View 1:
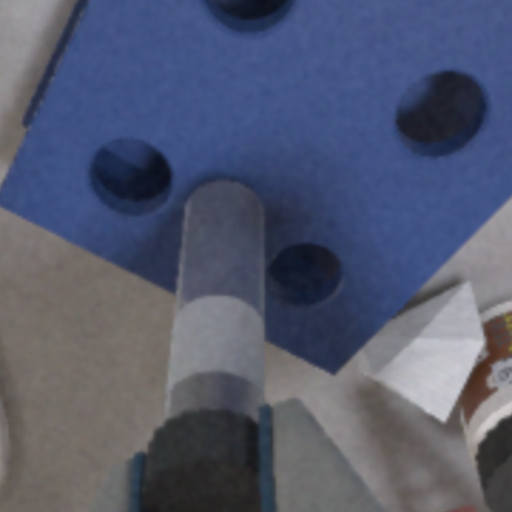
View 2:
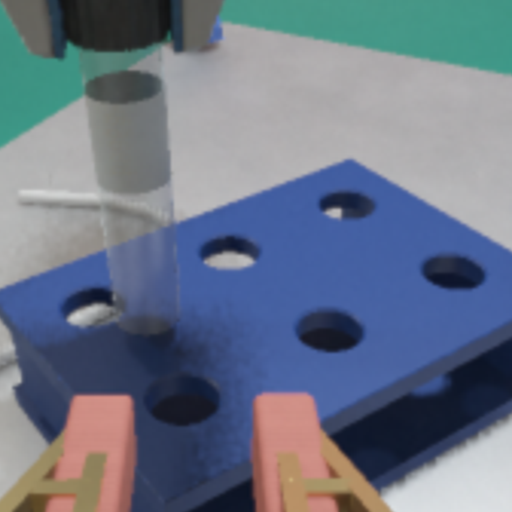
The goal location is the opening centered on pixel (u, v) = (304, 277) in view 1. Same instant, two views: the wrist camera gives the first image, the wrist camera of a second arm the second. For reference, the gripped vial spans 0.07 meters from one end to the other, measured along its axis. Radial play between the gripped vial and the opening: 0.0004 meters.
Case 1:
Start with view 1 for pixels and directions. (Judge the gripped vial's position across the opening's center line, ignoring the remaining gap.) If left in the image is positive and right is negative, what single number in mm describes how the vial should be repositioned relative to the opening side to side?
-15.2 mm

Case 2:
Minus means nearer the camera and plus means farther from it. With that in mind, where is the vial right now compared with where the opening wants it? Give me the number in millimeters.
-18.2 mm

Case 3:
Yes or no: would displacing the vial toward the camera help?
No

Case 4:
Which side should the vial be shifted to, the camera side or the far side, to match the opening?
The far side, 18.2 mm.
